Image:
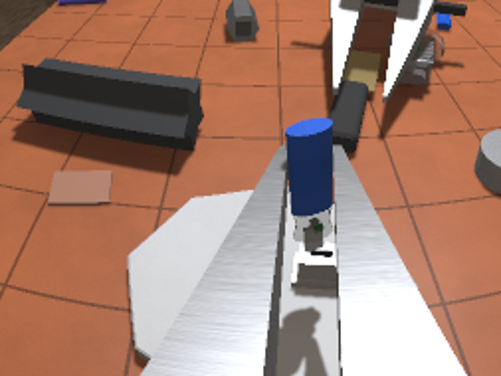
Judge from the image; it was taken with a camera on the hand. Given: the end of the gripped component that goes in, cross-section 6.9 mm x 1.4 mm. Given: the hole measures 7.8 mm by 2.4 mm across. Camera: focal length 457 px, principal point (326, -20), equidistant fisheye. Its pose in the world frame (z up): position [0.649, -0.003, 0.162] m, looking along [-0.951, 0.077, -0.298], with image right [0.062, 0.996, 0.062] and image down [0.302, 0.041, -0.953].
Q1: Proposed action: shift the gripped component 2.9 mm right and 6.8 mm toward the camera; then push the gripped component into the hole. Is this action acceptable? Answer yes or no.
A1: No. That move goes the wrong way. Swing the gripped component's top 4.0 degrees right, pivoting on its tip. Roll it 27.4 degrees clockwise, as seen from its top. Move the gripped component 2.9 mm right and 6.8 mm away from the camera. Then guide it straight in.
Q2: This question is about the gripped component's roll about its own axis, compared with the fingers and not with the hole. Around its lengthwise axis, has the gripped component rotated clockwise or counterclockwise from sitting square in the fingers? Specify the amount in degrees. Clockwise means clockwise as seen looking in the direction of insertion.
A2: Hard to tell from this view: probably between 3.0 degrees counterclockwise and 37.0 degrees counterclockwise. A closer look or another angle would help.
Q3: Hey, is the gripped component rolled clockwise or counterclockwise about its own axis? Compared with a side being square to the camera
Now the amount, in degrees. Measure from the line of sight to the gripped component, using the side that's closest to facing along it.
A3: Can't tell exactly from this view: probably between 1.0 degrees counterclockwise and 35.0 degrees counterclockwise. I'd look again from closer, or from another side.
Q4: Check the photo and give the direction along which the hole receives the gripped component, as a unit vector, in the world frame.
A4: [0.00, 0.00, -1.00]
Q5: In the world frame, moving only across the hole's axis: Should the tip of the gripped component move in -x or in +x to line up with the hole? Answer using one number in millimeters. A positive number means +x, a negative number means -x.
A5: -6.4
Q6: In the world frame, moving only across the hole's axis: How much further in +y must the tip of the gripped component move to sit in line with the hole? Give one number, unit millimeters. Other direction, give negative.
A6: 3.6
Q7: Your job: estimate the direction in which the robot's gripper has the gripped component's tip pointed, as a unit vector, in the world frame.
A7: [0.01, 0.07, -1.00]
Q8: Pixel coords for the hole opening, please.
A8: (321, 253)
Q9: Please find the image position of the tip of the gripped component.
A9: (314, 248)
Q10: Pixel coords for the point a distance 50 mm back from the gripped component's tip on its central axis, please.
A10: (309, 137)
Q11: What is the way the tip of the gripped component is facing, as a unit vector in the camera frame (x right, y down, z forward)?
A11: [0.01, 0.95, 0.30]
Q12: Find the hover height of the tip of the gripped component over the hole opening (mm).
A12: 11.0 mm
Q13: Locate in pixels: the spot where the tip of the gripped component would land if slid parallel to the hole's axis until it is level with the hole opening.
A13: (312, 266)
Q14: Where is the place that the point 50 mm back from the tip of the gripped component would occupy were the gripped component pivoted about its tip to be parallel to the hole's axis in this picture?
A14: (322, 138)
